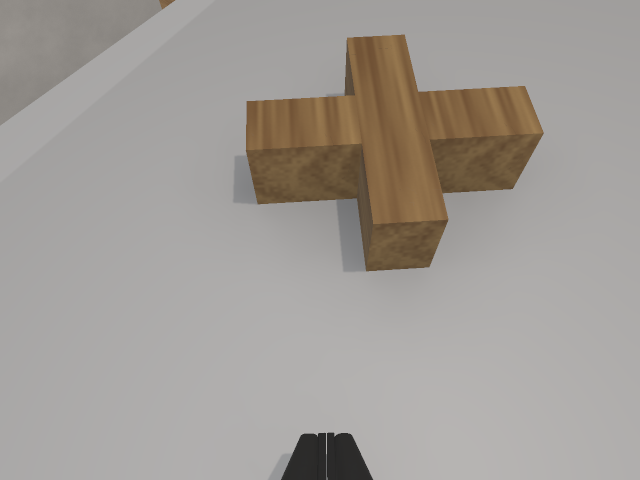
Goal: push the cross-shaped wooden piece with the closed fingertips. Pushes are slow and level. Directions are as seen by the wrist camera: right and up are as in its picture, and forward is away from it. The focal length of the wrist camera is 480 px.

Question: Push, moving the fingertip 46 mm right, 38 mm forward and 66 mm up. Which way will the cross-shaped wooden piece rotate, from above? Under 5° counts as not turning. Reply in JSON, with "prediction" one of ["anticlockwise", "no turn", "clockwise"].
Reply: {"prediction": "anticlockwise"}

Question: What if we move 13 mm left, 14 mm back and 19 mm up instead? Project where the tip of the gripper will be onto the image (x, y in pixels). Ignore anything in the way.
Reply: [275, 389]

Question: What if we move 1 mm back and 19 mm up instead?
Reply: [326, 375]
